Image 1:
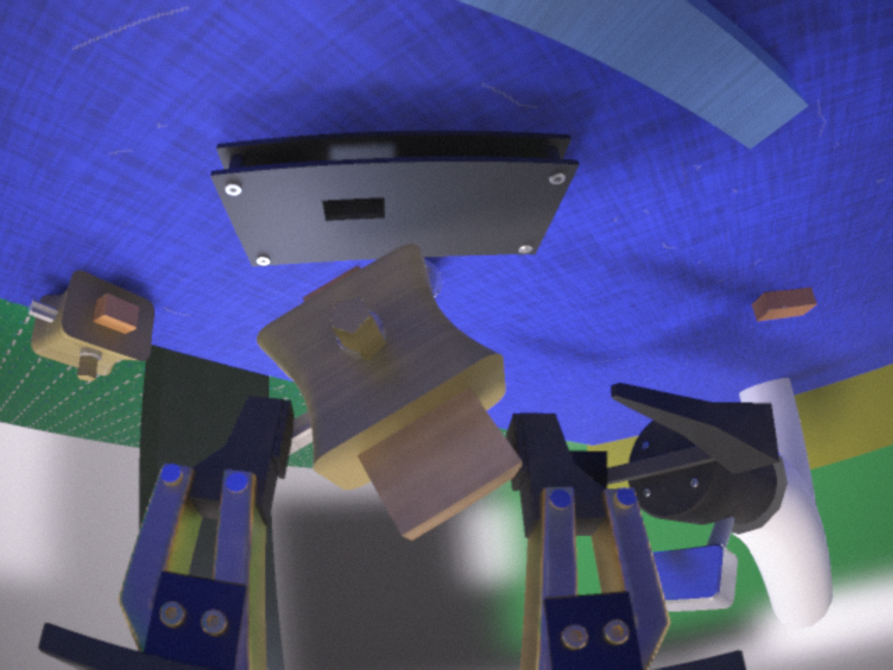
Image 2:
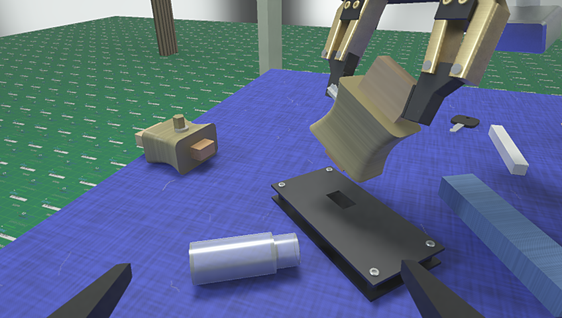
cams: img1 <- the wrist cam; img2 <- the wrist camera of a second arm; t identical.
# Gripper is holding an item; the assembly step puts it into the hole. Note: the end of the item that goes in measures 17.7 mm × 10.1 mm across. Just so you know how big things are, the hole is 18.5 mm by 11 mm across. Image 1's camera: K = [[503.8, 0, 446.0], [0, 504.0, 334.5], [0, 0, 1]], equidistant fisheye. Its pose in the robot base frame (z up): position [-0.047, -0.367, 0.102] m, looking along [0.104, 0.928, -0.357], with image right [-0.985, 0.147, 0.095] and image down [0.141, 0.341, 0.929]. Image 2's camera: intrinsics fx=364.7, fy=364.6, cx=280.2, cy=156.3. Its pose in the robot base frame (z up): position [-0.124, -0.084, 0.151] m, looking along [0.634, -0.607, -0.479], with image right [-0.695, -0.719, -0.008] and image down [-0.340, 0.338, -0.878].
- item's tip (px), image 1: [335, 290]
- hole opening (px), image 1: [354, 209]
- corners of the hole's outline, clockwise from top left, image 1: [321, 200], [384, 197], [384, 218], [325, 221]
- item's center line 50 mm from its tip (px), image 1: [424, 439]
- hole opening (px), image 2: [340, 199]
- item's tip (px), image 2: [337, 160]
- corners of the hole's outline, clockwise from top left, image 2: [325, 194], [338, 190], [356, 204], [343, 209]
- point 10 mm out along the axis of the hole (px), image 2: [341, 186]
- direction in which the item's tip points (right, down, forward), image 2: [-0.39, 0.66, 0.64]
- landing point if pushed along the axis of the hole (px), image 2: [335, 195]
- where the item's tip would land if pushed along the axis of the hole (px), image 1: [336, 211]

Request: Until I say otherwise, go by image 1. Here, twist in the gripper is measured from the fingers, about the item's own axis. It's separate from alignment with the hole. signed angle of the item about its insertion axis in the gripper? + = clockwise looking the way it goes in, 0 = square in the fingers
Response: -16°

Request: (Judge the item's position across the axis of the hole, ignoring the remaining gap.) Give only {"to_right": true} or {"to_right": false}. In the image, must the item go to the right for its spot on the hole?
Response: {"to_right": true}

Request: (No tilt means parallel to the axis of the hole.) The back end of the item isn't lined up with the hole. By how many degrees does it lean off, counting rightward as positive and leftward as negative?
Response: +23°

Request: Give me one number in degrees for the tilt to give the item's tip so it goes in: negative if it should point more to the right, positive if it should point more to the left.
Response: -23°

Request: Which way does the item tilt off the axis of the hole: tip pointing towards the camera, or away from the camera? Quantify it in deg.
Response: away, 16 degrees

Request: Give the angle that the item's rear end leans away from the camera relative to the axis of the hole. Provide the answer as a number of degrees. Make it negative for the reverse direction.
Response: -16

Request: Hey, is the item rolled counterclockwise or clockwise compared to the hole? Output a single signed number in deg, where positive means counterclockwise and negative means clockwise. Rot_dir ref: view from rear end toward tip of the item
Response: 11

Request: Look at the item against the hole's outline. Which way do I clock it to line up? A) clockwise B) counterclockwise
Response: A

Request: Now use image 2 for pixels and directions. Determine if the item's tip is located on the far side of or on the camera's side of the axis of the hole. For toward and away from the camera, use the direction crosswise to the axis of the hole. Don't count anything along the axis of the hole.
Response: far side
